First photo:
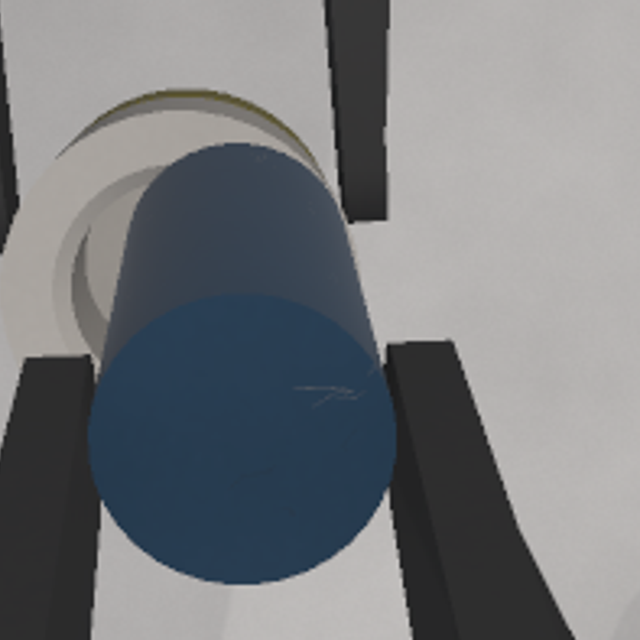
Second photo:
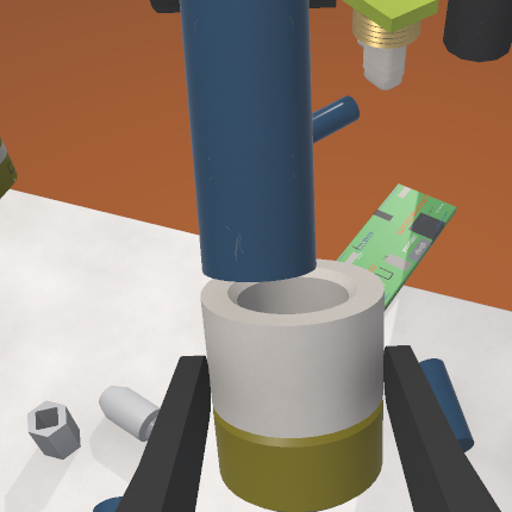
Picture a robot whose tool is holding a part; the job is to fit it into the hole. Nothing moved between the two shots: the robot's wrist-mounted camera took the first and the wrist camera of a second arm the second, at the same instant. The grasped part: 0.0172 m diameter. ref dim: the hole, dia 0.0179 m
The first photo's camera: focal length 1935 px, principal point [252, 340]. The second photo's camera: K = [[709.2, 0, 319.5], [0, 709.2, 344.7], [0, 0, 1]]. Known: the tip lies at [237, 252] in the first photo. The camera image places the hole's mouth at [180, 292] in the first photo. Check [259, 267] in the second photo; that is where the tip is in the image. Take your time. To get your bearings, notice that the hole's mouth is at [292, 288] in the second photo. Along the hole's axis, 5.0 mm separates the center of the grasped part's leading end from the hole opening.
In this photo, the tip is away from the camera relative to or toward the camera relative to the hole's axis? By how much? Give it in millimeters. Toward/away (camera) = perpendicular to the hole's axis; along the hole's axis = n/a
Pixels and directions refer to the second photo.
toward, 3.4 mm
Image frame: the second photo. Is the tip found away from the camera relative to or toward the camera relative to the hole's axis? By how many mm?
toward, 3.4 mm
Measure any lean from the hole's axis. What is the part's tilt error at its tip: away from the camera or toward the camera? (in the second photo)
The tip is off by 6° toward the camera.
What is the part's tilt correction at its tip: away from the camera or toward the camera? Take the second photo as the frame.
The tip needs 6° away from the camera.
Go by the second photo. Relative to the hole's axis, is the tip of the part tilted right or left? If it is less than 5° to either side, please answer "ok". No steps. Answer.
ok
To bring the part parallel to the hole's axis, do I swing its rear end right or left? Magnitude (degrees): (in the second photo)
left, 1°
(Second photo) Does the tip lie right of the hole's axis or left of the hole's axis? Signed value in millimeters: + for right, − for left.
-4.9
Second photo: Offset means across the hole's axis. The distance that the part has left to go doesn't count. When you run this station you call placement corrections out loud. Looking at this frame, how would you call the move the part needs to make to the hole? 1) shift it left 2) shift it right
2
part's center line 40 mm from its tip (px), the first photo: [241, 417]
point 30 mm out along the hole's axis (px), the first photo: [170, 364]
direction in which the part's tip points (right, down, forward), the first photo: [-0.01, -0.28, 0.96]
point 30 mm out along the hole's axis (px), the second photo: [282, 89]
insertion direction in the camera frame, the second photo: [0.03, 0.90, 0.44]
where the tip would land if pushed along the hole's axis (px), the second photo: [261, 298]
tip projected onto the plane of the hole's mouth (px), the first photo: [236, 243]
